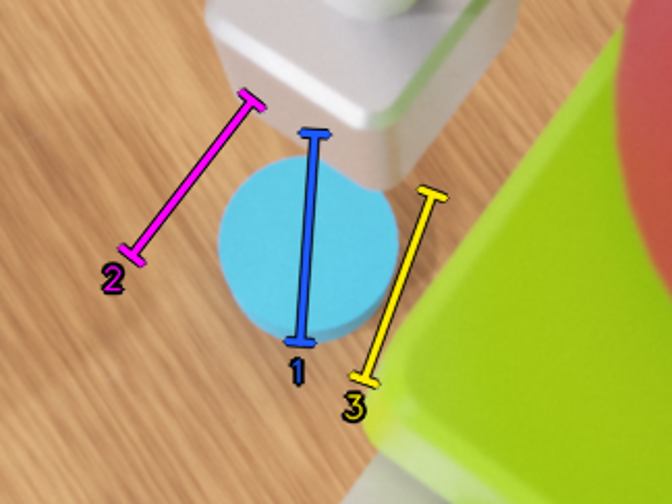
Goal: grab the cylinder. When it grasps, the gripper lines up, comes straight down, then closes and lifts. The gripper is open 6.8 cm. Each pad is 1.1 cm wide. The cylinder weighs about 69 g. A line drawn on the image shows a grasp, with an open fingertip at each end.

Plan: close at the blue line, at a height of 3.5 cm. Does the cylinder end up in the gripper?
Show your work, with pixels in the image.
Open fingertips: (300, 342) and (314, 133)
Way in: clear.
Between the pads: nothing. They close 0.5 cm short of it.
Answer: No.
